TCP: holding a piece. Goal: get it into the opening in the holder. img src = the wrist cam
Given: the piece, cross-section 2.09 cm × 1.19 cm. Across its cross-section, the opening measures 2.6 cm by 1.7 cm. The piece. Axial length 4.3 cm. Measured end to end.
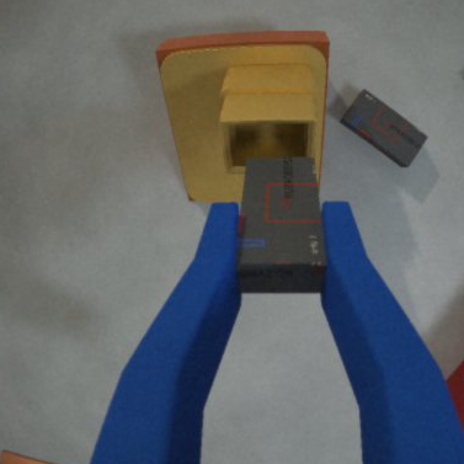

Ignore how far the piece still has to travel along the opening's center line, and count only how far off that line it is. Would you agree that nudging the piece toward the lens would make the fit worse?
No

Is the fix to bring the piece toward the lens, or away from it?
Toward the lens, 3.7 mm.

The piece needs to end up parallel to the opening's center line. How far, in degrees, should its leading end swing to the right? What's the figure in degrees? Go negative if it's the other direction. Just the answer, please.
0

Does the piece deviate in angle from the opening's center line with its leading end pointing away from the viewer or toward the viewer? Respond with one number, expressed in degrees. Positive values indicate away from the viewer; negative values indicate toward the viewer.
2

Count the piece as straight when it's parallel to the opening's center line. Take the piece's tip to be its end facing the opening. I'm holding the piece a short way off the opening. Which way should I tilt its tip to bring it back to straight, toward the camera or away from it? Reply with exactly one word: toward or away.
toward

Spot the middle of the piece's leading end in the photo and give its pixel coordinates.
(280, 172)

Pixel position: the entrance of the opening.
(268, 148)

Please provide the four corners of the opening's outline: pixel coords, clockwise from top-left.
(227, 127), (308, 126), (306, 167), (232, 169)

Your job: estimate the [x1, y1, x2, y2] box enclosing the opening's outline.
[227, 126, 308, 169]

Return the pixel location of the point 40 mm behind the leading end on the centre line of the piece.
(280, 268)

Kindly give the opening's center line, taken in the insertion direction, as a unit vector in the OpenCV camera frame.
[0.01, -0.79, 0.61]

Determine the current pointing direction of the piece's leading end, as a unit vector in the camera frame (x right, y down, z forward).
[0.02, -0.77, 0.64]

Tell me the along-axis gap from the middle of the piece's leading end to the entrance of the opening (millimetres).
8.5 mm

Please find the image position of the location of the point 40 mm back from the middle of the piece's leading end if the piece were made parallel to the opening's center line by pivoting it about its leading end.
(281, 272)

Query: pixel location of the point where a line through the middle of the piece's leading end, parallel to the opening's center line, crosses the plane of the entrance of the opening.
(280, 156)
